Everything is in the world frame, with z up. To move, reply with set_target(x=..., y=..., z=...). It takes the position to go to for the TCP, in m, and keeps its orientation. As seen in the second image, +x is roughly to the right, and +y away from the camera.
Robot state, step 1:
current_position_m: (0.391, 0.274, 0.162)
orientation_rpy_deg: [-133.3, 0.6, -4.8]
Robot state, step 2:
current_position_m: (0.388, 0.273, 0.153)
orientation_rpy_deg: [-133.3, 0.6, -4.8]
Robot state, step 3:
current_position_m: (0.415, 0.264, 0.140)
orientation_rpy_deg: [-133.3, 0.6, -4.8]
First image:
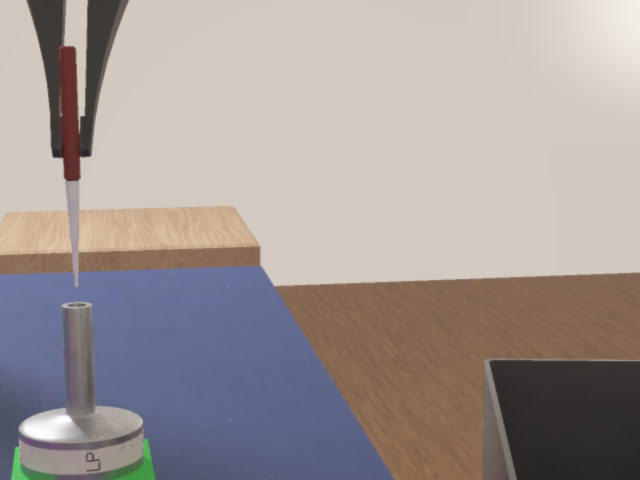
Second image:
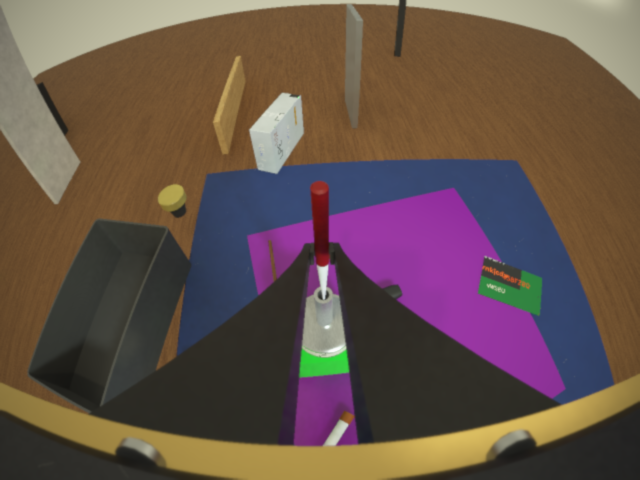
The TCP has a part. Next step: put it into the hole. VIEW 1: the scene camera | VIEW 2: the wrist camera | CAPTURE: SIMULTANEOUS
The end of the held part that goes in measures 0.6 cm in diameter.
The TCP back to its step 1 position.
set_target(x=0.391, y=0.274, z=0.162)
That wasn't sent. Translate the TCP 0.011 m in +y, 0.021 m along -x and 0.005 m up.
set_target(x=0.394, y=0.275, z=0.145)
